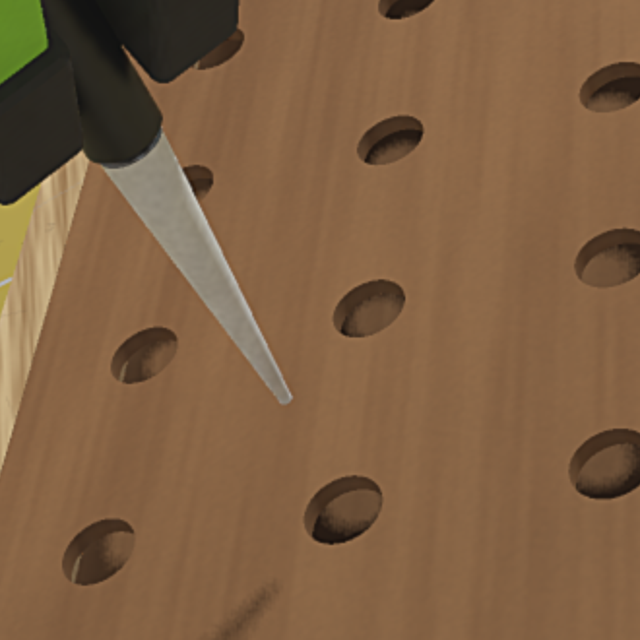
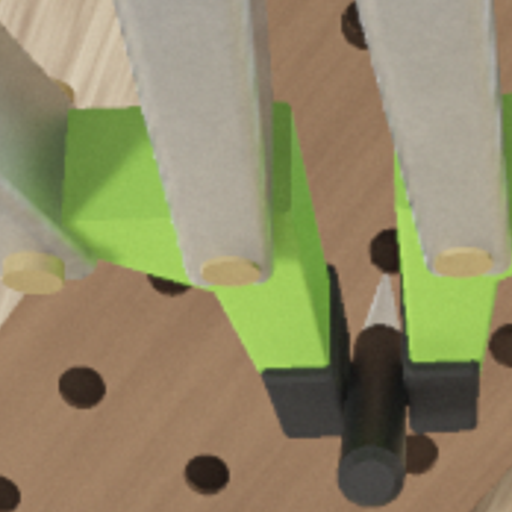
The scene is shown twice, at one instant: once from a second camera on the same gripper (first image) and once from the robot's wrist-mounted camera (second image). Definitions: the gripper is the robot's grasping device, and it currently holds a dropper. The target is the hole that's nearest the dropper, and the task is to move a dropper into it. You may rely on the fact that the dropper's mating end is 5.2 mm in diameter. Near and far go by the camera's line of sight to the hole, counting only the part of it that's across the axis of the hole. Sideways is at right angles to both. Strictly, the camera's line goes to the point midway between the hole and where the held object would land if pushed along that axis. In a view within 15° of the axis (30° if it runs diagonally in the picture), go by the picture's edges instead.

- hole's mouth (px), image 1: [342, 509]
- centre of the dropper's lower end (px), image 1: [285, 399]
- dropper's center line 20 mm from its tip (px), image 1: [178, 224]
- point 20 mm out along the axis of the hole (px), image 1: [244, 348]
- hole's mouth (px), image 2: [392, 251]
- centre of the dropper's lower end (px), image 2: [385, 278]
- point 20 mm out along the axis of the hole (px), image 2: [389, 291]
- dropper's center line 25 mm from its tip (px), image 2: [381, 337]
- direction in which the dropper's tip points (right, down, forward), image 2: [-0.05, -0.35, 0.93]
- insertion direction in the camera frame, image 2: [-0.04, -0.35, 0.93]
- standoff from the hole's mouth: 13.1 mm
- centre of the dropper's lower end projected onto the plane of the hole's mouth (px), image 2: [387, 253]
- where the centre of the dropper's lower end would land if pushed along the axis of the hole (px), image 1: [348, 502]
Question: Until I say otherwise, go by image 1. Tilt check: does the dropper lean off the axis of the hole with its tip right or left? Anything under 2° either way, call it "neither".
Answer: neither
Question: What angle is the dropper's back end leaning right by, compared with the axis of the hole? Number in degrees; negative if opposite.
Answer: -0.1
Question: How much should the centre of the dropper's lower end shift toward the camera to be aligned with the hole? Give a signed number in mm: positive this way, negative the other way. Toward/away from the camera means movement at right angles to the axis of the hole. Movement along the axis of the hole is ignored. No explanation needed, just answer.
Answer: 0.3
